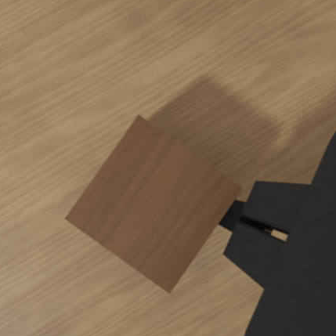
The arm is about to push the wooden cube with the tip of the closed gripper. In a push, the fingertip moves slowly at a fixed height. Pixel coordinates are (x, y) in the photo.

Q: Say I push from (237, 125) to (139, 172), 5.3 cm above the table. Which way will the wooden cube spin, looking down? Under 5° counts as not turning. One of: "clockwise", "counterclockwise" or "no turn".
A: counterclockwise
